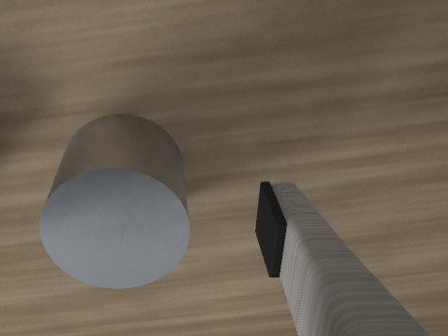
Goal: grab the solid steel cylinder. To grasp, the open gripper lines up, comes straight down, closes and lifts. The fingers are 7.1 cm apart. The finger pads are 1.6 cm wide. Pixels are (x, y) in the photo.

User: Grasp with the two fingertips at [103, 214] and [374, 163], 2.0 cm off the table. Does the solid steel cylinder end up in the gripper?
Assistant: No.
